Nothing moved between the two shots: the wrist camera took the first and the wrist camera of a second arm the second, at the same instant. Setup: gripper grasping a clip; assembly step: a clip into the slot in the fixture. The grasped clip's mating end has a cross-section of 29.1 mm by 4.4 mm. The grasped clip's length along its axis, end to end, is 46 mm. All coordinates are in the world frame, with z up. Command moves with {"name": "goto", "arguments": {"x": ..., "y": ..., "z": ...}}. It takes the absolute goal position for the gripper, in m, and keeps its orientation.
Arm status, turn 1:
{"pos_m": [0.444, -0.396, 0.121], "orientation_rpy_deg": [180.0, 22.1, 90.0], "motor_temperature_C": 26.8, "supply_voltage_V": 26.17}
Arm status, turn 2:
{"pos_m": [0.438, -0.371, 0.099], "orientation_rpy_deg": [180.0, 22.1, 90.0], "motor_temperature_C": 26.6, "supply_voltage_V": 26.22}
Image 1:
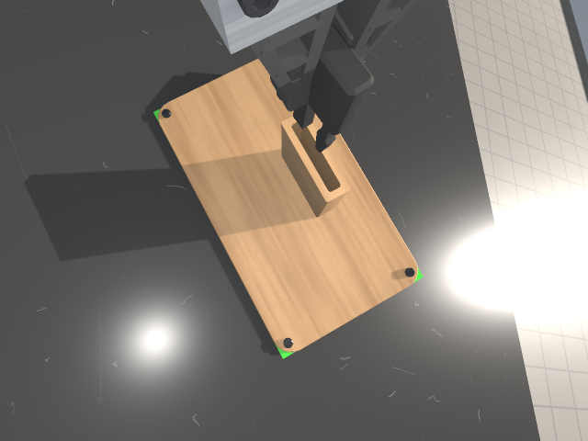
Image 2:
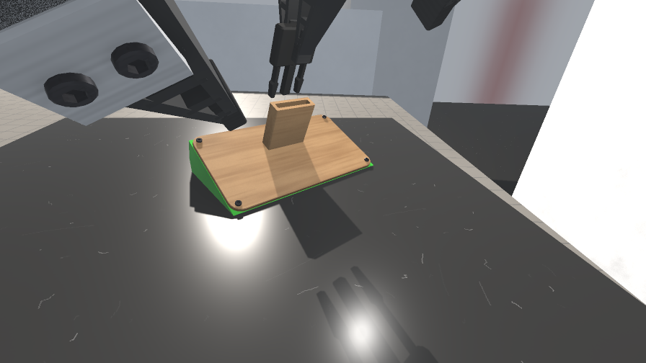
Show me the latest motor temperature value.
26.6 C

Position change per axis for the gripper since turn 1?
[-0.006, 0.025, -0.022]

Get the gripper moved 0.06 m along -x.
{"name": "goto", "arguments": {"x": 0.378, "y": -0.371, "z": 0.099}}
